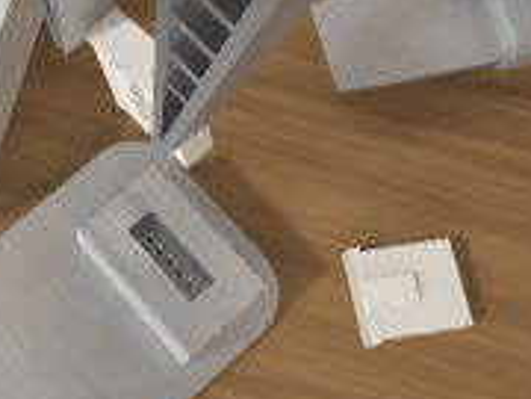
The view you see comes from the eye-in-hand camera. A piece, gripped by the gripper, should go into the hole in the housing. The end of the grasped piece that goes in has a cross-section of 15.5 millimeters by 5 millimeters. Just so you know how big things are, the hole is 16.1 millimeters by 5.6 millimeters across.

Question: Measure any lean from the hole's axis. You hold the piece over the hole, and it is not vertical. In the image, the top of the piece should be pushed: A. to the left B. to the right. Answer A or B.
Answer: B
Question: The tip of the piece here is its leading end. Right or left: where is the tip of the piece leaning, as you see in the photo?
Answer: right
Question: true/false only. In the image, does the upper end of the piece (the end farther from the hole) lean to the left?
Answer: true
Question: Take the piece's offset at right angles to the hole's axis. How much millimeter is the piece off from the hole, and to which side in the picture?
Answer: 2 mm to the left
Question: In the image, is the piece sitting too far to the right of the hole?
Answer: No
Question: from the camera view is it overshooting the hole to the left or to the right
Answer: to the left
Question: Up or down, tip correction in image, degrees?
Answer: Up 10°
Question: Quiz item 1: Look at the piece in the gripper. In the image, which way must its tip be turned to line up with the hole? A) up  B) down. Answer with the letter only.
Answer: A
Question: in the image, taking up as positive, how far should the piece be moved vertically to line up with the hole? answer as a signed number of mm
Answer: -12 mm
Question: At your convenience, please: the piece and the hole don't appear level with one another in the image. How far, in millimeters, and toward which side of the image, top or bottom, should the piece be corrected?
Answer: Toward the bottom, 12 mm
